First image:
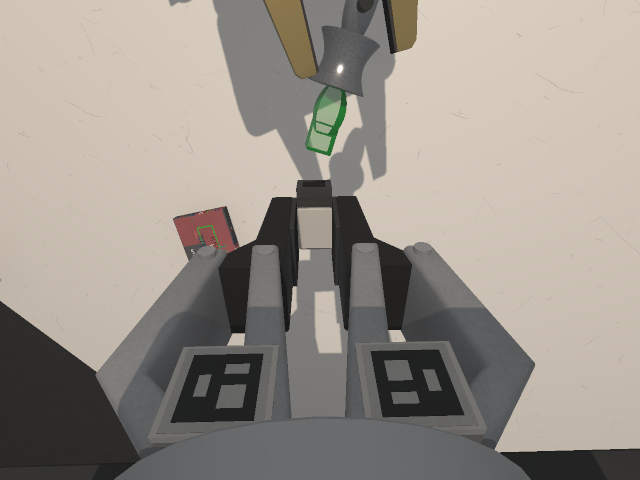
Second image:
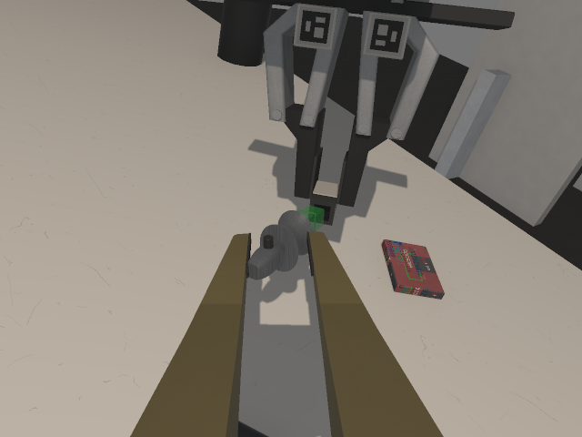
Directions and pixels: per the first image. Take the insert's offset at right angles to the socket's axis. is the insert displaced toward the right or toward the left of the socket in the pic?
toward the right

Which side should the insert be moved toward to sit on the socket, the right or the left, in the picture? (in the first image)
left

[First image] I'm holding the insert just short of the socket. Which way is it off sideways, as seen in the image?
Right.

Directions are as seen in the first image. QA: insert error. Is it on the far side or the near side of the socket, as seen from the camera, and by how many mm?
Near side, 5.7 mm

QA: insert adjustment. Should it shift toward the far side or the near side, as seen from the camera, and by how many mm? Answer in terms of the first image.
Far side, 5.7 mm

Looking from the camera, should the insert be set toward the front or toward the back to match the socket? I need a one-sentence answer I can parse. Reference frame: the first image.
It should be set toward the back.

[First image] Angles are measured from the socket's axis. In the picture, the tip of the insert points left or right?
left
